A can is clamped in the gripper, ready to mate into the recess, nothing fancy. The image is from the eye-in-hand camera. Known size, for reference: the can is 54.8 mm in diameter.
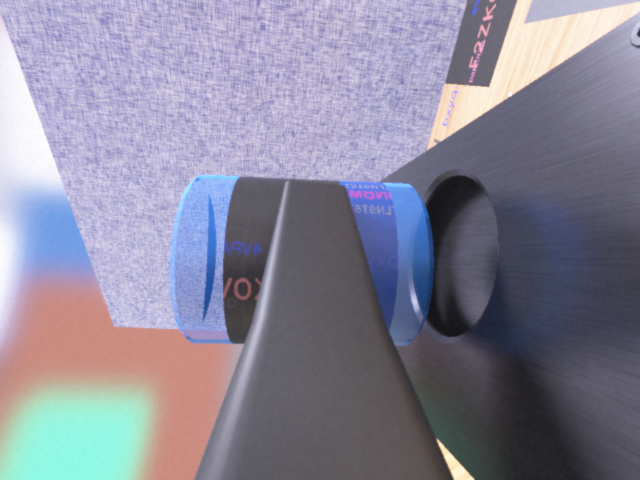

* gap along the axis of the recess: 14.7 mm
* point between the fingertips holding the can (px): [301, 246]
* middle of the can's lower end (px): [404, 263]
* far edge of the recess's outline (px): [409, 253]
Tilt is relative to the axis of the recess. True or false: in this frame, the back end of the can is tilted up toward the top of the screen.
False
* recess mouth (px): [441, 254]
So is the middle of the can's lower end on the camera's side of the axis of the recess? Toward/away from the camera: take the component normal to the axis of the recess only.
yes
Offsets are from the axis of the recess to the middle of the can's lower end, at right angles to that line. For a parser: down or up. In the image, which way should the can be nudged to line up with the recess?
up
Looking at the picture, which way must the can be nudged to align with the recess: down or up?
Up
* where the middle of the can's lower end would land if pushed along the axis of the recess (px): [444, 266]
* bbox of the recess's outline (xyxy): [409, 175, 493, 336]
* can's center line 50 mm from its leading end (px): [259, 259]
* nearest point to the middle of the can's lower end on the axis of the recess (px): [403, 251]
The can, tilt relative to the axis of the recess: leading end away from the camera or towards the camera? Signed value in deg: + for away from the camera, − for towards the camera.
-5
